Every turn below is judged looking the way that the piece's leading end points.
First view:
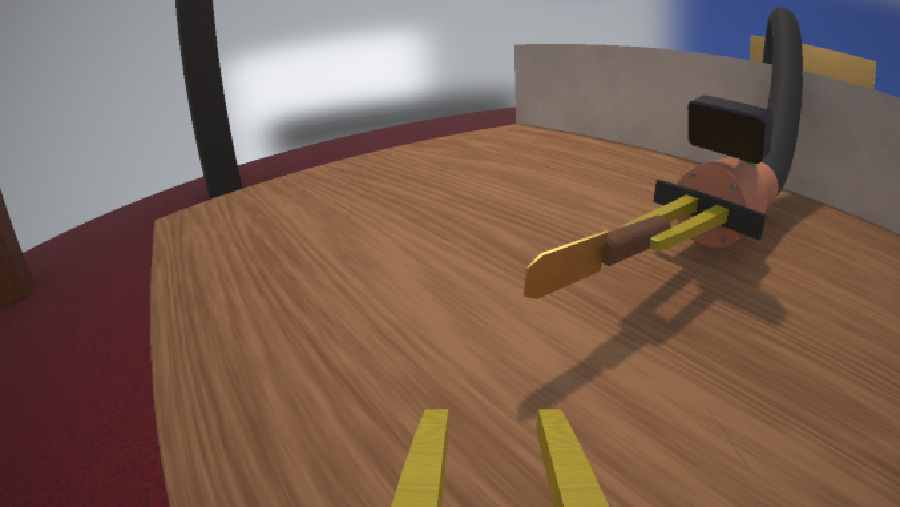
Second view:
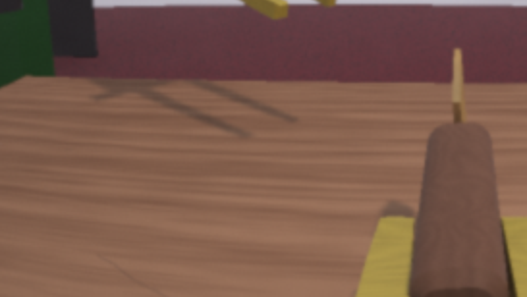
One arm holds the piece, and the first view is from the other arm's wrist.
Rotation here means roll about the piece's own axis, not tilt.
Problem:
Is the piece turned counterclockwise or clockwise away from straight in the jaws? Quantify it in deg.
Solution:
6° counterclockwise

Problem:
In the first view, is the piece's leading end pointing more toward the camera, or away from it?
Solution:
Toward
